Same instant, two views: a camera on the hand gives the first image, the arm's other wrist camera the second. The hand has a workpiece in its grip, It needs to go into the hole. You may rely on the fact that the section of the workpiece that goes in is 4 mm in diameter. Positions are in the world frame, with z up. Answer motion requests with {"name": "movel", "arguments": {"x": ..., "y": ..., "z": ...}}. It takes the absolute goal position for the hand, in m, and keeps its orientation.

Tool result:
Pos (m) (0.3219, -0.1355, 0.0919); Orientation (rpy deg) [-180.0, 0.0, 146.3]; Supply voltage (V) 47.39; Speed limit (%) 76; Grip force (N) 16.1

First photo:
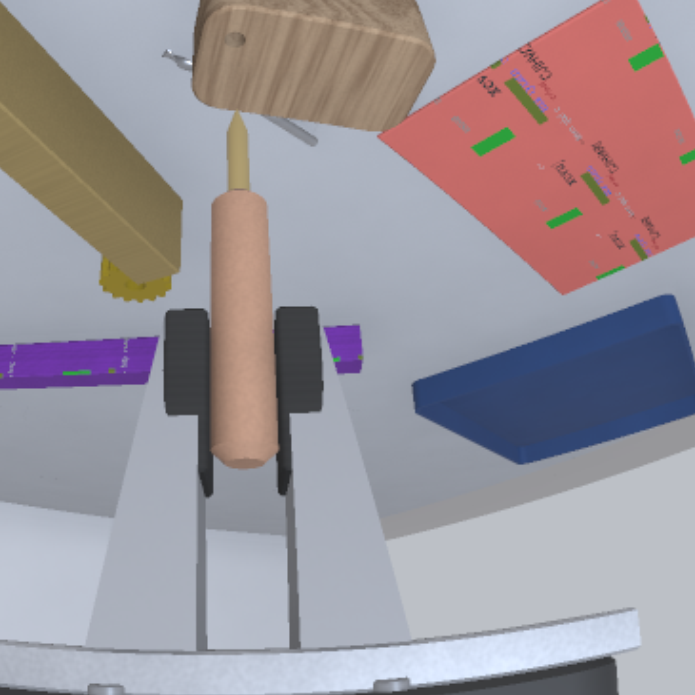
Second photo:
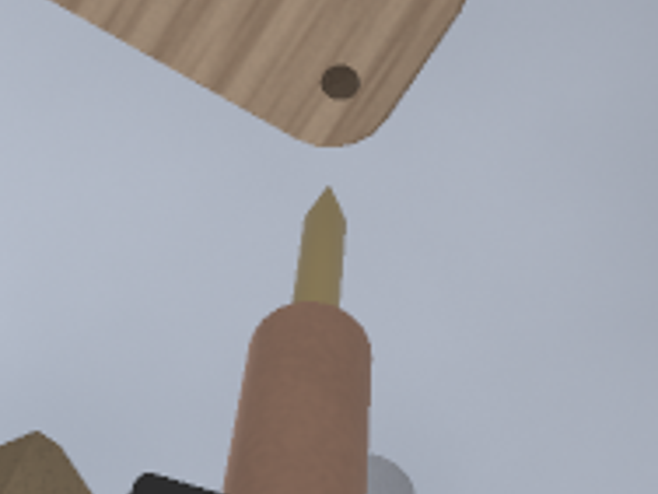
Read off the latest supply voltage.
47.39 V
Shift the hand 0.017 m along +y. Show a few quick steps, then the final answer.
Now at (0.3219, -0.1355, 0.0919)
Move by (0.0000, 0.0170, 0.0000)
x: 0.3219 + 0.0000 = 0.3219
y: -0.1355 + 0.0170 = -0.1185
z: 0.0919 + 0.0000 = 0.0919
Answer: {"name": "movel", "arguments": {"x": 0.3219, "y": -0.1185, "z": 0.0919}}
